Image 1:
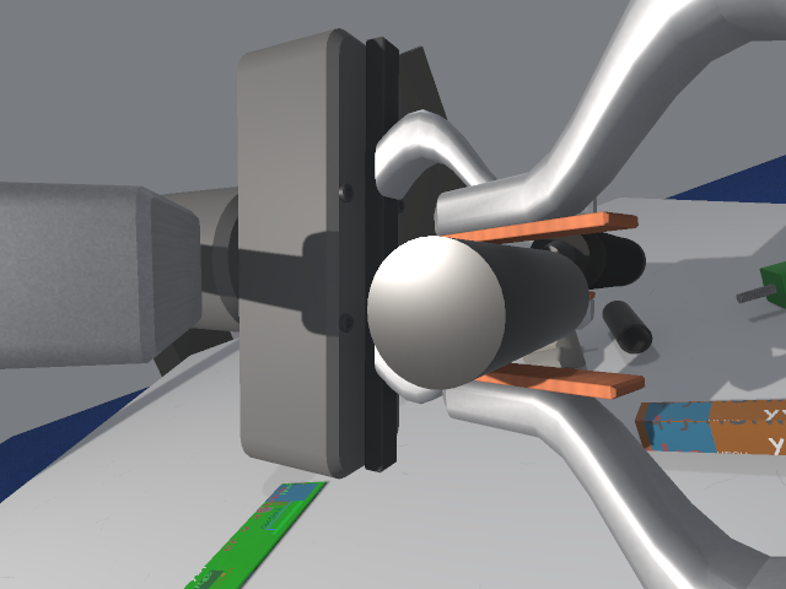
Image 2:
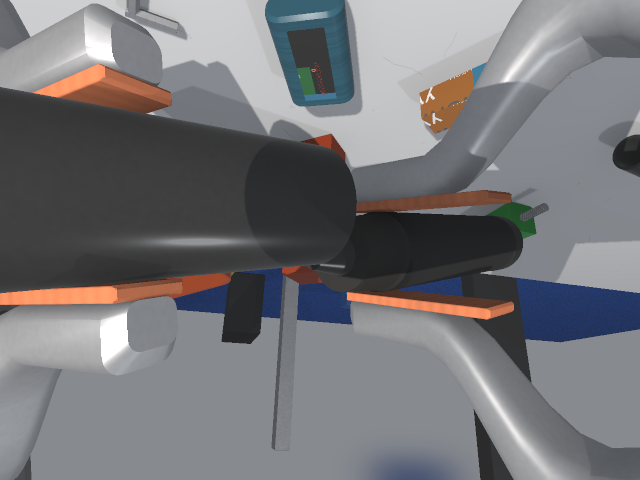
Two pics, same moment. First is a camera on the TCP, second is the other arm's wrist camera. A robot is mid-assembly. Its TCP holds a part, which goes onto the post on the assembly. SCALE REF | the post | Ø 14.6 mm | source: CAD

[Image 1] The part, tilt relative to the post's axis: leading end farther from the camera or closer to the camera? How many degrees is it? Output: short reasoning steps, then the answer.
If it were straight, the part would be seen about 18° from end-on
It's seen about 15° from end-on
Its back end leans 18 - 15 = 3° closer to the camera, so its leading end points farther from the camera
Final answer: Farther, 3 deg

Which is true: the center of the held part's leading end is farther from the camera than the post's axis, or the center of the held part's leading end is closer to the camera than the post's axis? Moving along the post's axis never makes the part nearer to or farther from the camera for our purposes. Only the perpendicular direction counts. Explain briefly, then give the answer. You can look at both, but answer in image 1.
Image 1: leading end at (541, 296), post at (548, 256)
Image 2: leading end at (313, 205), post at (312, 256)
Let g be the gap along the axis, d the offset away from image 1's camera, and s the offset downward in image 1
s ≈ 8.2 mm
In image 1 it looks 0.6 mm out along the axis: 0.29 g + 0.95 d - 0.12 s = 0.6
In image 2 it looks -0.8 mm out along the axis: 0.71 g - 0.71 d - 0.02 s = -0.8
Solving: g = 0.6 mm, d = 1.5 mm
Final answer: Farther
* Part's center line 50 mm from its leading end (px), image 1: (432, 313)
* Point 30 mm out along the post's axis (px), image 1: (490, 252)
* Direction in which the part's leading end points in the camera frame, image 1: [0.52, -0.04, 0.85]
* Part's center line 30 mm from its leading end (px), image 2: (114, 197)
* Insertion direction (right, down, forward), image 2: [0.69, -0.02, 0.72]
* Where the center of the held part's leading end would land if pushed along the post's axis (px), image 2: (315, 205)
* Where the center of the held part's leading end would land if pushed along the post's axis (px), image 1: (542, 296)

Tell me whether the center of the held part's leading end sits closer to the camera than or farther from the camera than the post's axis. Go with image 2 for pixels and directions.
Closer

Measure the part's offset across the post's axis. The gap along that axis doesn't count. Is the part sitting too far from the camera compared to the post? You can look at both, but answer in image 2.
No
